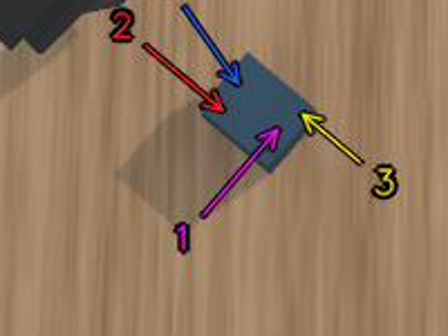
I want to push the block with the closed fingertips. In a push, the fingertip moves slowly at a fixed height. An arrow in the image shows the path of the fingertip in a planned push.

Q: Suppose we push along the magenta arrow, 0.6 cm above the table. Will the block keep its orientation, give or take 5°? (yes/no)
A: no
